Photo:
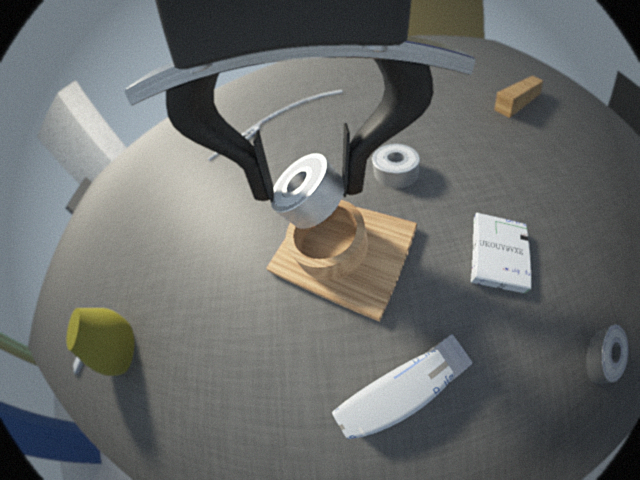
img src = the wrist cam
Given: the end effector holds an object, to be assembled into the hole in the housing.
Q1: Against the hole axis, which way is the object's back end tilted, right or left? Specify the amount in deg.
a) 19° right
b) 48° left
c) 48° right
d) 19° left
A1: d
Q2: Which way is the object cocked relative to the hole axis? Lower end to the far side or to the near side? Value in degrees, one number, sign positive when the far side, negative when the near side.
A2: -8
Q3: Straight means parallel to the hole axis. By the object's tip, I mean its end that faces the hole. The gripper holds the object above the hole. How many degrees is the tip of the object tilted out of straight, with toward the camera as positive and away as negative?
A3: +8°
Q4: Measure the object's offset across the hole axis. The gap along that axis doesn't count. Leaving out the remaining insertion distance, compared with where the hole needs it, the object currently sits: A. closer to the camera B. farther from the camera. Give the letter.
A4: B
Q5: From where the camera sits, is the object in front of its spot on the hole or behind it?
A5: behind
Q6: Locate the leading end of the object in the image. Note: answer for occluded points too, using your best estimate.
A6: [315, 198]
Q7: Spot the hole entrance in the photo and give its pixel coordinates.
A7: [324, 229]
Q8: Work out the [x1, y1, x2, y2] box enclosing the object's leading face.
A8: [290, 172, 344, 228]
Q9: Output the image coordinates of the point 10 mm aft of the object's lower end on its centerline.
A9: [300, 185]
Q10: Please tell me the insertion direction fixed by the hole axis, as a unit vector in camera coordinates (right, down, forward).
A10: [0.27, 0.53, 0.81]
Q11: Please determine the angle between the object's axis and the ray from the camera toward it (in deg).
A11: 56°
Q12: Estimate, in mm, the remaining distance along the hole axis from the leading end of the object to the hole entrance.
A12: 13.7 mm
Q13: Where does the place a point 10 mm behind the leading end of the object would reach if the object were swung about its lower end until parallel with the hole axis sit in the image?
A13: [308, 182]
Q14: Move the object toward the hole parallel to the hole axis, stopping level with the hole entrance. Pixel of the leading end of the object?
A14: [323, 217]
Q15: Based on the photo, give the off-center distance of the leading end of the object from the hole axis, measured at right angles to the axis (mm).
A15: 7.1 mm
